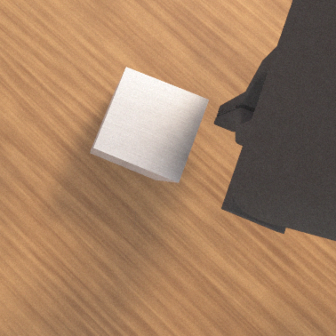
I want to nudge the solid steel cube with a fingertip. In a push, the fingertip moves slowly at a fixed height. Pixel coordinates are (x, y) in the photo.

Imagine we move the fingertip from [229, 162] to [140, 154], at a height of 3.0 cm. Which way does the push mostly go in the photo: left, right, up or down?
left

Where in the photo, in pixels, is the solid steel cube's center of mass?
[142, 129]

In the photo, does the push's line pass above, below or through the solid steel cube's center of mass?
Below it

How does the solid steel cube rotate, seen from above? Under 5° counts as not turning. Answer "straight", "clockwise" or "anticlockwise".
clockwise
